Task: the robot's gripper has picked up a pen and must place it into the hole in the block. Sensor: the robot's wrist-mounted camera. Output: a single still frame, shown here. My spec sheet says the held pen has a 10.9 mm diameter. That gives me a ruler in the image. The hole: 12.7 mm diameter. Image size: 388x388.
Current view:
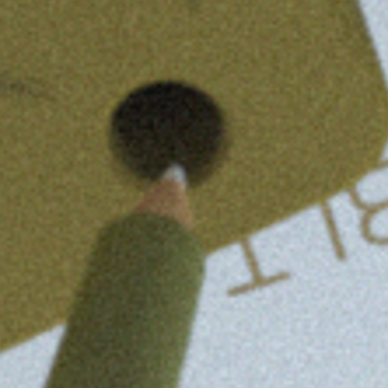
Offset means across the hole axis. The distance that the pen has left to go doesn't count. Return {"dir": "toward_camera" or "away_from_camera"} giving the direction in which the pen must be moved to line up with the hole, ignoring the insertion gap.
{"dir": "away_from_camera"}

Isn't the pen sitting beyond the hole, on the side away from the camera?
No

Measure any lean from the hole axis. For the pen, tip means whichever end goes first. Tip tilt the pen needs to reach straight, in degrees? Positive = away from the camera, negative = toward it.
-2.5°

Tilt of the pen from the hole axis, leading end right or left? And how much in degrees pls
10.6 deg right
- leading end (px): (175, 170)
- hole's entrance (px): (166, 136)
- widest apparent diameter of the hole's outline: 118 px
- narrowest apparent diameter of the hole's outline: 102 px
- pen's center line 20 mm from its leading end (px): (145, 274)
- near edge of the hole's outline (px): (161, 84)
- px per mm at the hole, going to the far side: 8.1
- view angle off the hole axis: 29.3 deg
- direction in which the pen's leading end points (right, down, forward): [0.02, -0.38, 0.92]
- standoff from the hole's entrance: 10.3 mm
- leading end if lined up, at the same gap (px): (170, 184)
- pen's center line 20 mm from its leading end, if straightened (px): (186, 279)
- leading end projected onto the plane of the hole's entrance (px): (171, 122)
